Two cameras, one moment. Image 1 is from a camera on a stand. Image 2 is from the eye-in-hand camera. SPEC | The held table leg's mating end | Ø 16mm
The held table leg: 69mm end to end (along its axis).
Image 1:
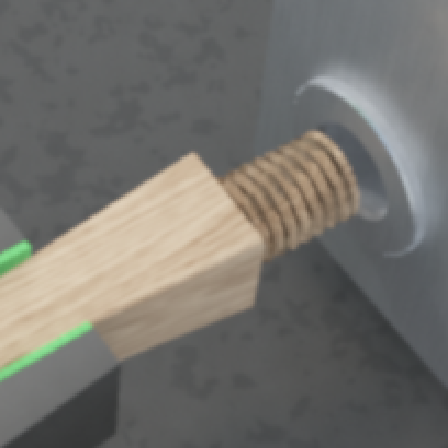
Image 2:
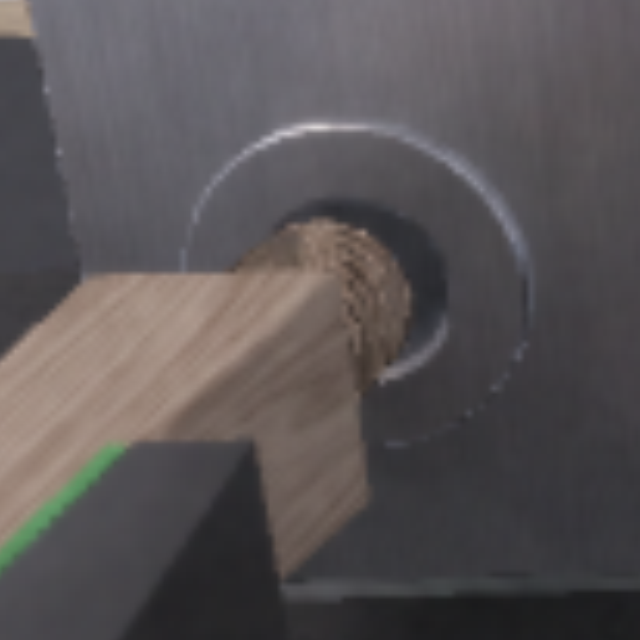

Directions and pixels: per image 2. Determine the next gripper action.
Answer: Move the held table leg 1.2 mm right. Then guide it straight in.
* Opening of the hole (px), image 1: (351, 170)
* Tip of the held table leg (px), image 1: (331, 173)
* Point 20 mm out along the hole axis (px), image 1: (252, 227)
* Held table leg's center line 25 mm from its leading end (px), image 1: (205, 239)
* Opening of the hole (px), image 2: (355, 290)
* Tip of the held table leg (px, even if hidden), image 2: (331, 300)
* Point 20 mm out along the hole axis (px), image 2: (275, 378)
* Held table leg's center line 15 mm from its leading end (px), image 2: (263, 363)
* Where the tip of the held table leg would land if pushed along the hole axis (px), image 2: (342, 288)
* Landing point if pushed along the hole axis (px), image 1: (346, 164)
